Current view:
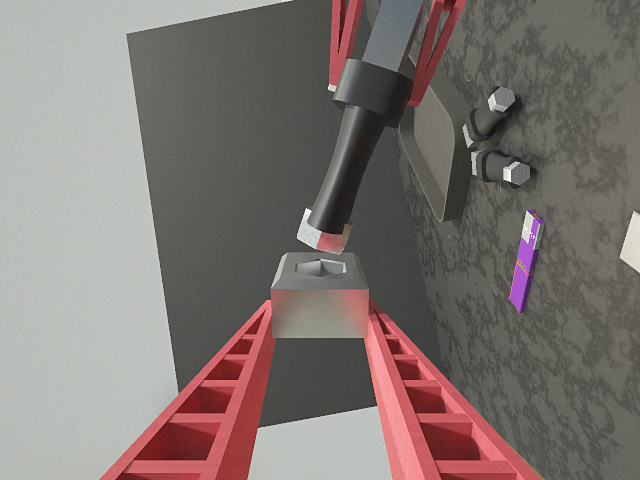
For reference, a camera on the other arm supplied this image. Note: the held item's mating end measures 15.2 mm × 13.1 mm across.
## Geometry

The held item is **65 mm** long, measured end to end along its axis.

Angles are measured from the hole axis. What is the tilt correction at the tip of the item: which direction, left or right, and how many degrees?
Right, 19°
